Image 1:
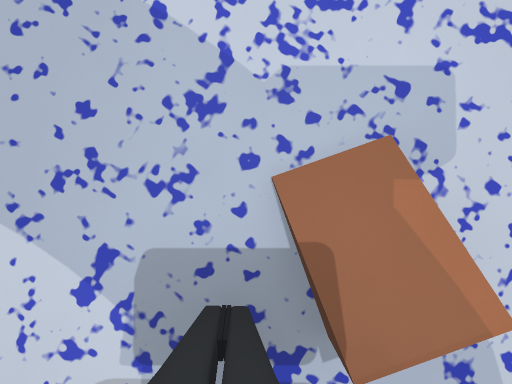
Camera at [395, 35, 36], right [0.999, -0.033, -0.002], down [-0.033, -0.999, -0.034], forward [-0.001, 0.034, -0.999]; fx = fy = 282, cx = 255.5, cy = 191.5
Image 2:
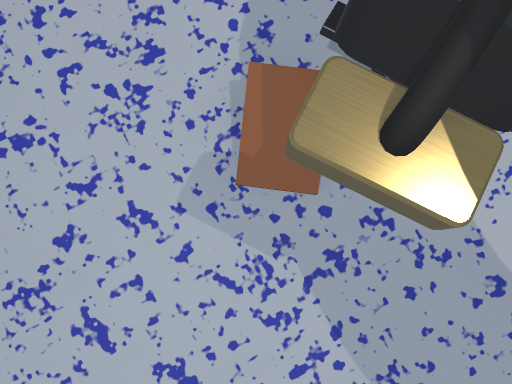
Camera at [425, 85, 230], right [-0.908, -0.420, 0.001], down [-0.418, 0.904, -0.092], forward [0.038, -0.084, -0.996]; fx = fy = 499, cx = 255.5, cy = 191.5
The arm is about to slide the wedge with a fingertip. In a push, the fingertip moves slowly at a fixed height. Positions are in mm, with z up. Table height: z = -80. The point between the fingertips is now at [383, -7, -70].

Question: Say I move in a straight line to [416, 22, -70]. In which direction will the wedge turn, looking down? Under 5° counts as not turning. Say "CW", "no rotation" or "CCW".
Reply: CW

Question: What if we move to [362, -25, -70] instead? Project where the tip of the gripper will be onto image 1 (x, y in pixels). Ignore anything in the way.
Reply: [172, 367]
